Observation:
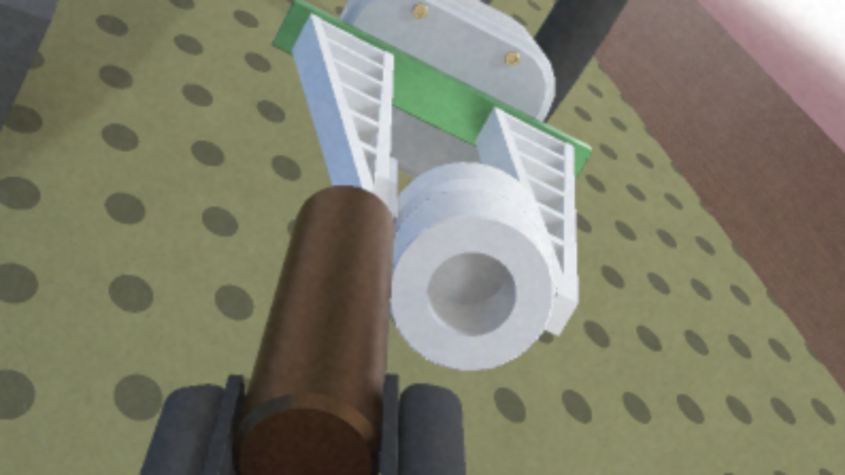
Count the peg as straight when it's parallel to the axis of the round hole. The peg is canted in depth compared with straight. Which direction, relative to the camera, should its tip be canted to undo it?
Away from the camera
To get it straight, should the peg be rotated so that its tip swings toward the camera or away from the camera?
Away from the camera
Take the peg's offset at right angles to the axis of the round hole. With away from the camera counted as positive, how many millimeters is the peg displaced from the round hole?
-18.8 mm
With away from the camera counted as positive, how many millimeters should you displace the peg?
18.8 mm
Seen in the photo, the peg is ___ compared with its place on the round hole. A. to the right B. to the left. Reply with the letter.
B
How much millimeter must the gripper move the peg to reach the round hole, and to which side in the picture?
20.7 mm to the right
